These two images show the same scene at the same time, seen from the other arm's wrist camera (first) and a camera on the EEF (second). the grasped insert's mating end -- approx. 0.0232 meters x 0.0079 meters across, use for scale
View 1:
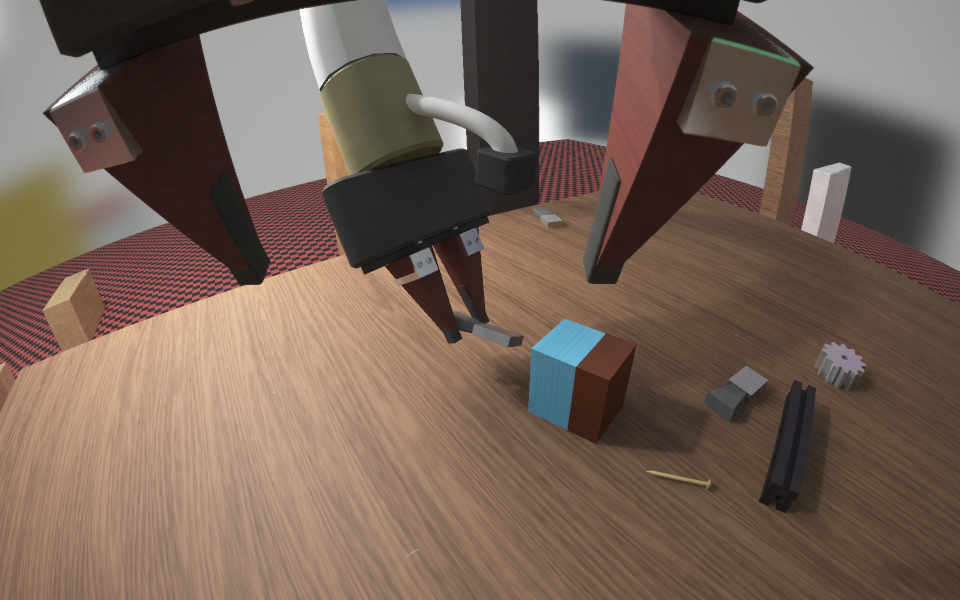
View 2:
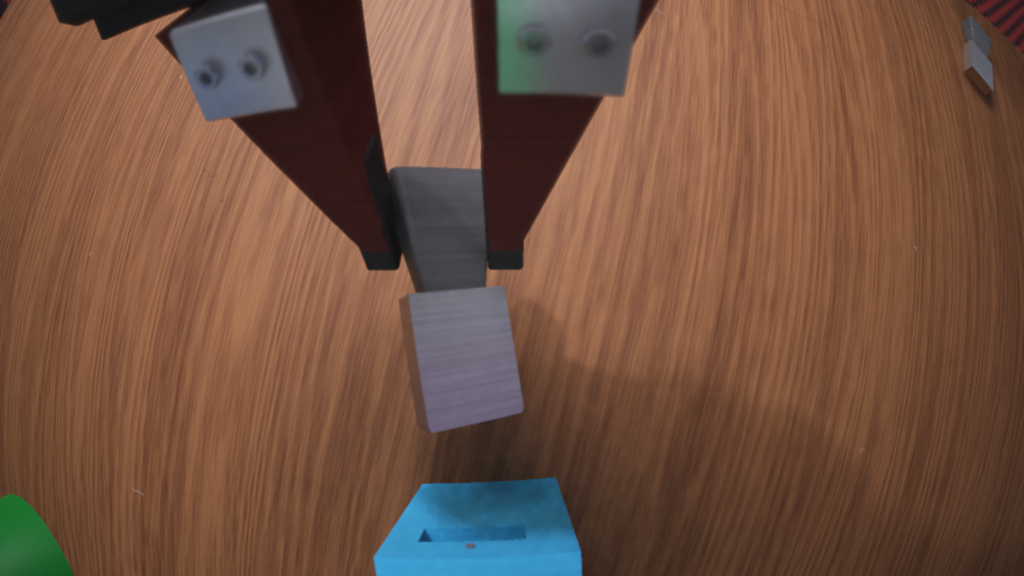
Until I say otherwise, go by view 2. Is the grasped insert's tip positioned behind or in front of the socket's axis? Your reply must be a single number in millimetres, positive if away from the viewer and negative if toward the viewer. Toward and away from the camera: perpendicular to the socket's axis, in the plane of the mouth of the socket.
4.7
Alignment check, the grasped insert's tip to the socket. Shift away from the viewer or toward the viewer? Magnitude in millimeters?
Toward, 4.7 mm
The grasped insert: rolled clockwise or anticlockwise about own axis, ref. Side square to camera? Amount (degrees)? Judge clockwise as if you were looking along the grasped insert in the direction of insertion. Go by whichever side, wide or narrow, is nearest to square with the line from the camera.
Anticlockwise, 23.2°
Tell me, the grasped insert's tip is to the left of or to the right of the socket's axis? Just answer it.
Right
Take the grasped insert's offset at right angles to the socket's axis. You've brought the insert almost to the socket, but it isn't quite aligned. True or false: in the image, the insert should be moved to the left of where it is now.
True
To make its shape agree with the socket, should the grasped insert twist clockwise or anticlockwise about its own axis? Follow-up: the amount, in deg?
Clockwise, 29.6°
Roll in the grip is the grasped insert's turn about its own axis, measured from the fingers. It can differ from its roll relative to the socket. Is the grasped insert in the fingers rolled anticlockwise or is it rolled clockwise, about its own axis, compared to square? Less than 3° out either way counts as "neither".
Anticlockwise
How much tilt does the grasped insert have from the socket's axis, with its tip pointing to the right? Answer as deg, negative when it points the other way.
5.3
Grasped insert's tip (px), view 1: [516, 341]
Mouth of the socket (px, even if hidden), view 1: [546, 349]
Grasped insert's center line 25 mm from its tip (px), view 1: [486, 331]
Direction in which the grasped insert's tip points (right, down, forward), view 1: [0.83, 0.26, -0.49]
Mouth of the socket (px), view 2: [472, 534]
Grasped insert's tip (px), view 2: [472, 421]
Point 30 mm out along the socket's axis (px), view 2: [462, 405]
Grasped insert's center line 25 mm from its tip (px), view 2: [454, 312]
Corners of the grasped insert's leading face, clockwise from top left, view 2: [421, 429], [506, 410], [522, 412], [432, 433]
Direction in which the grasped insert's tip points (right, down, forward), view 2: [0.16, 0.98, -0.12]
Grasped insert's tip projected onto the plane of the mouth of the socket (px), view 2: [480, 526]
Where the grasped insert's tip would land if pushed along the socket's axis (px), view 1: [547, 354]
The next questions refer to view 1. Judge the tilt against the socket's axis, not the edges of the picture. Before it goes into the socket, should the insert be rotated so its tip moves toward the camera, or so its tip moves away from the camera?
It should be rotated so its tip moves toward the camera.
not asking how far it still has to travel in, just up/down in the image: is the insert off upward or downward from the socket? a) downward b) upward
a
